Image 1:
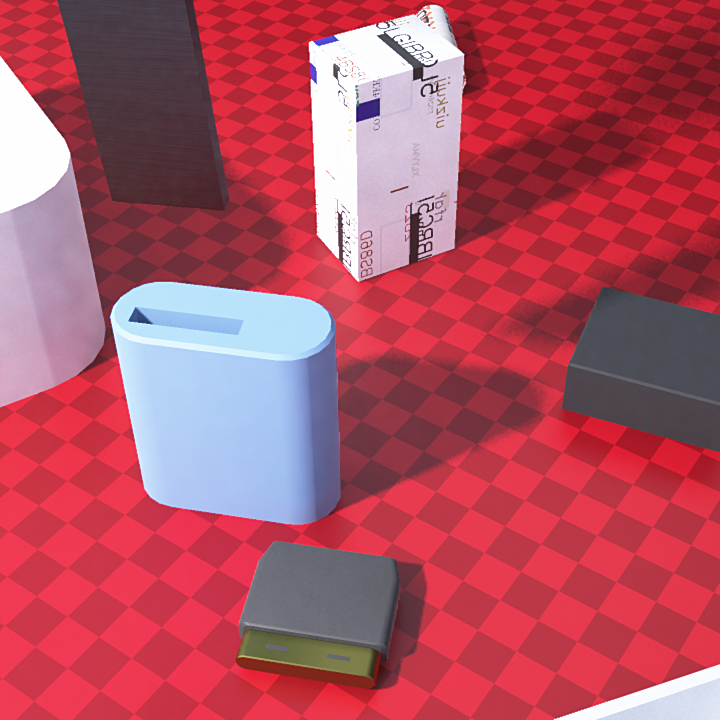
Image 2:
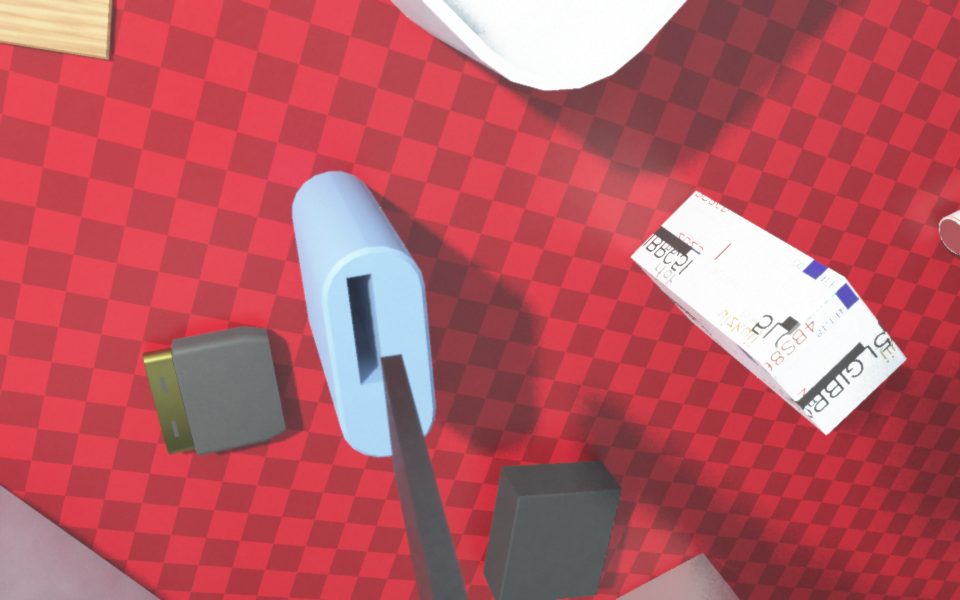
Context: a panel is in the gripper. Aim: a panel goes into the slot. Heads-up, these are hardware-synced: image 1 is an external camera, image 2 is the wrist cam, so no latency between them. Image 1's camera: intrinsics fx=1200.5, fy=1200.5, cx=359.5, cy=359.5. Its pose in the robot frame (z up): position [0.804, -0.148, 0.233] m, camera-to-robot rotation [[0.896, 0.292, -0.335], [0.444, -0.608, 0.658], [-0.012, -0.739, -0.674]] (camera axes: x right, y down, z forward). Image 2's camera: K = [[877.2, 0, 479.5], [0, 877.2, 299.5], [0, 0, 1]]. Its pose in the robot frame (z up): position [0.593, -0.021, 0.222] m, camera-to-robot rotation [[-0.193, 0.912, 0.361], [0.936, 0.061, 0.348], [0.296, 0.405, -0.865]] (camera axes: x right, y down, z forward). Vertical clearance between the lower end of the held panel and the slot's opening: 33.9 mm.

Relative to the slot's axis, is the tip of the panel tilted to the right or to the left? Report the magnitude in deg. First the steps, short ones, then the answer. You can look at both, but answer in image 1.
Tip at (170, 200)
30 mm back along its center line: (143, 80)
If it were straight, that would be at (152, 73)
The difference has a component of 10.3 px to the left
At about 5.2 px/mm, that's 10.3 / 5.2 = 2.0 mm
Its tail end leans asin(2.0 / 30) = 4° that way, so its tip points to the right
Answer: Right, 4°
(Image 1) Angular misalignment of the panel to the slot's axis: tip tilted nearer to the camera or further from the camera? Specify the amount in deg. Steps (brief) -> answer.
If it were straight, the panel would be seen about 56° from end-on
It's seen about 52° from end-on
Its tail end leans 56 - 52 = 4° nearer to the camera, so its tip points further from the camera
Answer: Further, 4°
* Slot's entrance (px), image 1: (186, 320)
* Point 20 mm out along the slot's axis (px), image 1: (176, 251)
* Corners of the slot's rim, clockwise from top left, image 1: (135, 306), (244, 320), (237, 335), (127, 321)
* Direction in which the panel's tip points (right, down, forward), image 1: [0.06, 0.68, 0.73]
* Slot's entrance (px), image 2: (365, 331)
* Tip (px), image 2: (397, 414)
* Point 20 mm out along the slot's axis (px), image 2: (384, 375)
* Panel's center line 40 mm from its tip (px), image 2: (430, 557)
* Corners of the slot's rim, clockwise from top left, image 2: (346, 277), (371, 273), (384, 380), (360, 385)
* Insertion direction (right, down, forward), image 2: [-0.30, -0.40, 0.87]
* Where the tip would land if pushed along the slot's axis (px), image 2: (364, 334)
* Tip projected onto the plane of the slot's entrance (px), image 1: (188, 322)
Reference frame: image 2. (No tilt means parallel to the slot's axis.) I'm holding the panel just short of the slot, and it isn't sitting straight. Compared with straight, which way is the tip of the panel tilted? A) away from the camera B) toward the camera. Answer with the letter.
A
